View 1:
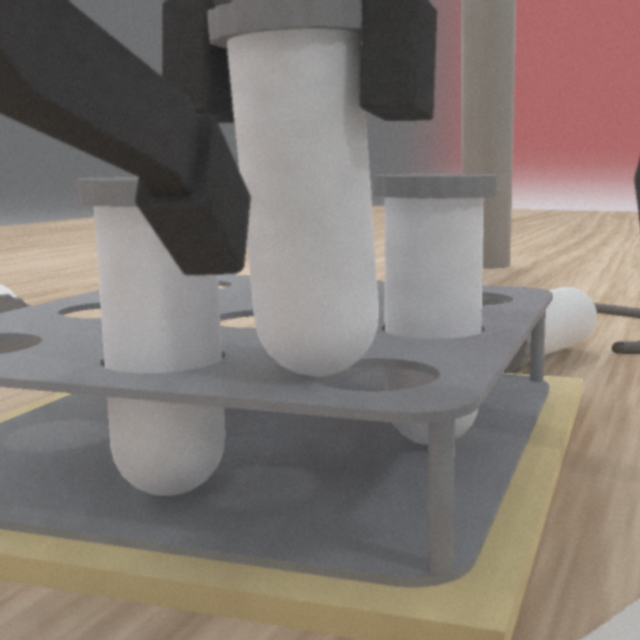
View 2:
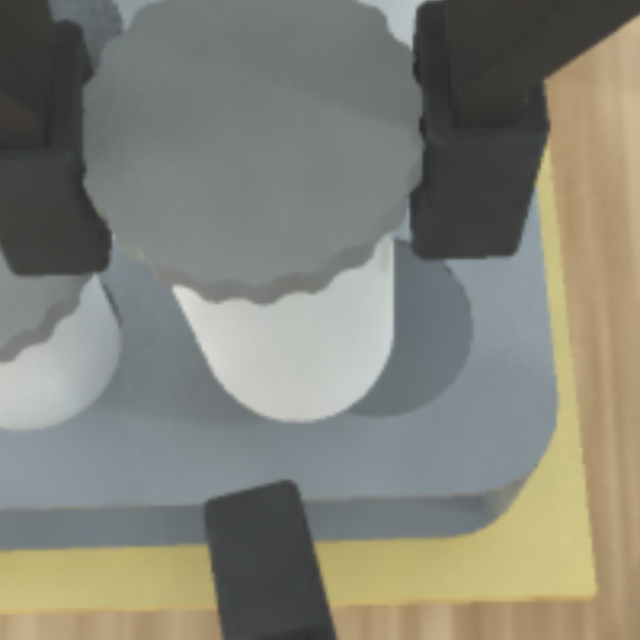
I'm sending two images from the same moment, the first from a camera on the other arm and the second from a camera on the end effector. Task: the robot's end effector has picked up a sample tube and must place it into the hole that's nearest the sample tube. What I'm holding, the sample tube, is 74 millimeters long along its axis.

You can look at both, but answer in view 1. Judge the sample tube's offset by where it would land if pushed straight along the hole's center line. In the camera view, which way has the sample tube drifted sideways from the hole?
To the left
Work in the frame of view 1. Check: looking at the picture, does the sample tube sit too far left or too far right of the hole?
Too far left
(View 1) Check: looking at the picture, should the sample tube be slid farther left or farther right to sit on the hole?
Farther right
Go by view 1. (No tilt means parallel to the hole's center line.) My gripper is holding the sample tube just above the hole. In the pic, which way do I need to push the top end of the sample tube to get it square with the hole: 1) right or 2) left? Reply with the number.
1
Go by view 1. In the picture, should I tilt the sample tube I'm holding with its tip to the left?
Yes
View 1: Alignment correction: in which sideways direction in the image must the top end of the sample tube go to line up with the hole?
Right
